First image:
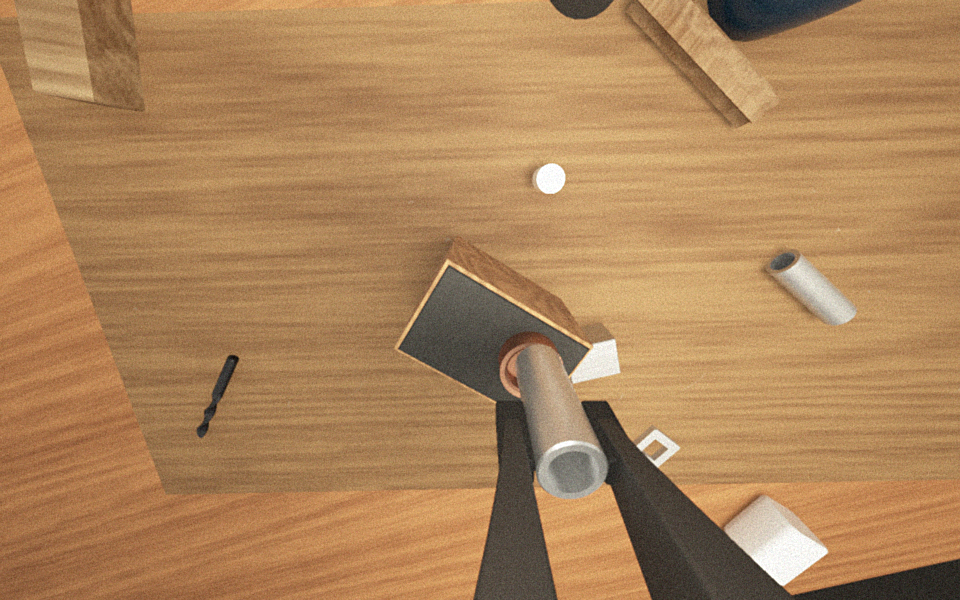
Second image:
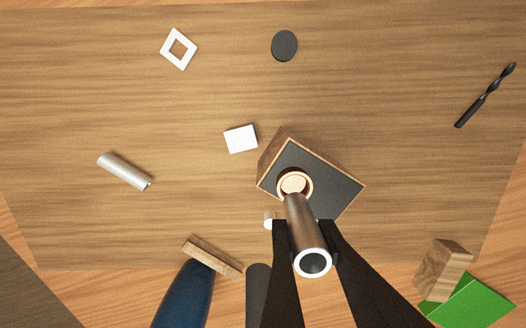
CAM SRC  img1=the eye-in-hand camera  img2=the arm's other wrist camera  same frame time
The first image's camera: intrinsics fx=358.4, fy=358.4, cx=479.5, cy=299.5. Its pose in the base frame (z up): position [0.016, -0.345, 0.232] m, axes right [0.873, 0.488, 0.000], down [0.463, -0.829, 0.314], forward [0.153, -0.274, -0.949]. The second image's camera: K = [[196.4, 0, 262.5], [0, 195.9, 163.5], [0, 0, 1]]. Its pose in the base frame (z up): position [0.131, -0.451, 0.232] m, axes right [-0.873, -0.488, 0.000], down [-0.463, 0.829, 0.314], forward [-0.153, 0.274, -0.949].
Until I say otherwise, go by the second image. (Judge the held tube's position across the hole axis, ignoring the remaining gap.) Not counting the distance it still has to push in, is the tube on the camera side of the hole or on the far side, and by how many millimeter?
On the far side, 7.4 mm.

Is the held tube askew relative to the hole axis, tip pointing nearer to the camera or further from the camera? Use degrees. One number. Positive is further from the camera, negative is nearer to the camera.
0
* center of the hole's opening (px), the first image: (531, 371)
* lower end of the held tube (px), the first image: (537, 365)
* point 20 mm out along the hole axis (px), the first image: (538, 397)
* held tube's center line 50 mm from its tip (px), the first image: (565, 450)
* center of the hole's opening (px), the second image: (294, 188)
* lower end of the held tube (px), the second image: (295, 203)
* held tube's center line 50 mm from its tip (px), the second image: (309, 251)
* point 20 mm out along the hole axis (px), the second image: (299, 200)
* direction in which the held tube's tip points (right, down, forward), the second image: [0.01, -0.32, 0.95]
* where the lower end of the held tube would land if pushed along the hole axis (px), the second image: (293, 197)
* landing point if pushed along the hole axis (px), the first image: (534, 355)
